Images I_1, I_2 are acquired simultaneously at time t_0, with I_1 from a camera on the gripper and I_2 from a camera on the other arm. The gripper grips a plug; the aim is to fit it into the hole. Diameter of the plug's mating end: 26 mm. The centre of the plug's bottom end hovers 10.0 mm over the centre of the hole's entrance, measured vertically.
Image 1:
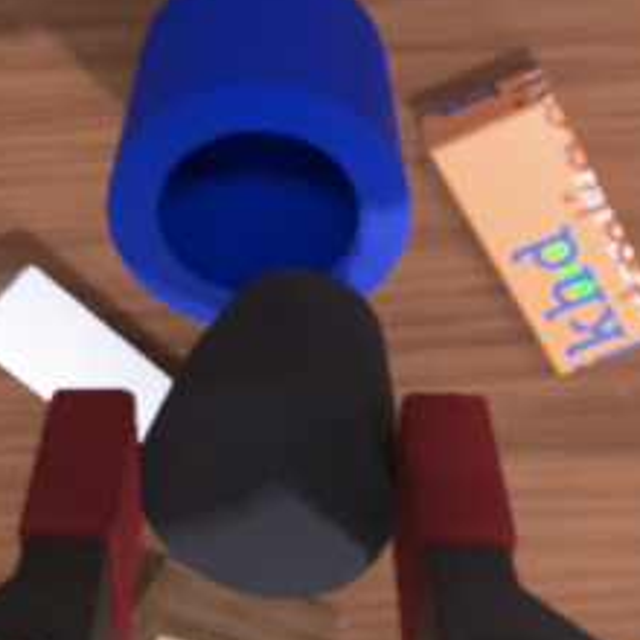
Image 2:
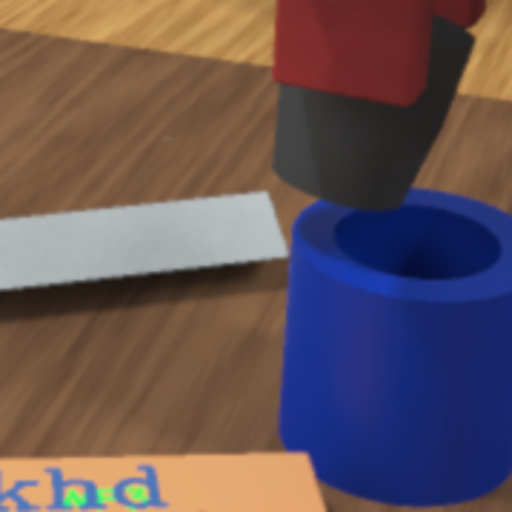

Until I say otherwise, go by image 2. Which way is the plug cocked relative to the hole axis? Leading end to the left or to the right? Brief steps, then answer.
Leading end at [337, 182]
10 mm back along its center line: [354, 124]
If it were straight, that would be at [342, 124]
The difference has a component of 12.4 px to the right
At about 6.53 px/mm, that's 12.4 / 6.53 = 1.9 mm
Its tail end leans asin(1.9 / 10) = 11° that way, so its leading end points to the left
Answer: Left

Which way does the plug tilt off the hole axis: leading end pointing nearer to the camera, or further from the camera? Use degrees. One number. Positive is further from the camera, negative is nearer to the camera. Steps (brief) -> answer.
Leading end at [337, 182]
10 mm back along its center line: [354, 124]
If it were straight, that would be at [342, 124]
The difference has a component of 3.2 px further from the camera
At about 2.5 px/mm, that's 3.2 / 2.5 = 1.3 mm
Its tail end leans asin(1.3 / 10) = 7° that way, so its leading end points nearer to the camera
Answer: -7

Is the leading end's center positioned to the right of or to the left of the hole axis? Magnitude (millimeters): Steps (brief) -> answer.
Leading end at [337, 182], hole at [416, 240]
Gap along the axis ≈ 10.0 mm
Pushed straight in, it lands at [332, 239]
Its miss has a component of 83.8 px to the left
Scale that way ≈ 6.38 px/mm
Offset = 83.8 / 6.38 = 13.1 mm
Answer: 13.1 mm left
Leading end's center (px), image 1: [302, 340]
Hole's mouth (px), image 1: [258, 216]
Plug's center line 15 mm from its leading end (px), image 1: [282, 415]
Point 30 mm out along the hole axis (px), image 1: [252, 388]
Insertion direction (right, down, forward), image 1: [0.02, -0.48, 0.88]
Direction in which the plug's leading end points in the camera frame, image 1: [0.18, -0.33, 0.92]
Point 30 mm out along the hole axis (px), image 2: [435, 65]
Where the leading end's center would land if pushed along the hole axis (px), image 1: [301, 288]
